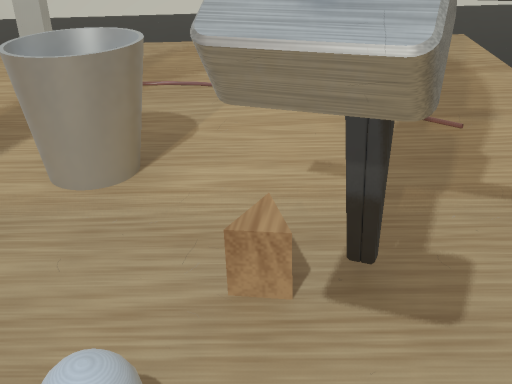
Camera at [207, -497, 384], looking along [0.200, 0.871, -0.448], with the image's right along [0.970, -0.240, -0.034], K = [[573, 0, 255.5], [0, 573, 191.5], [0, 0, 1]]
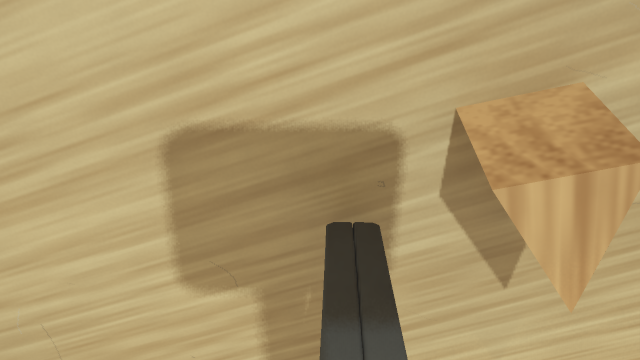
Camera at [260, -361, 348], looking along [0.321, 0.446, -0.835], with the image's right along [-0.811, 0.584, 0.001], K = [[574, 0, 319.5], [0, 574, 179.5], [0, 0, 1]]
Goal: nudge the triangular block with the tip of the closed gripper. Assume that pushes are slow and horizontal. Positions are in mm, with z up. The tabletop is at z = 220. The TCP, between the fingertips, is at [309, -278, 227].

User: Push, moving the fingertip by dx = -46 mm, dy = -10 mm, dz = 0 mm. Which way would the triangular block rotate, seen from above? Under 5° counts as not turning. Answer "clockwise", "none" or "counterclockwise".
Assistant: clockwise

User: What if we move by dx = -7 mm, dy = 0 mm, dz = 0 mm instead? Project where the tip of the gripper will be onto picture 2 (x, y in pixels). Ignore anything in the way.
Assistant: [372, 220]
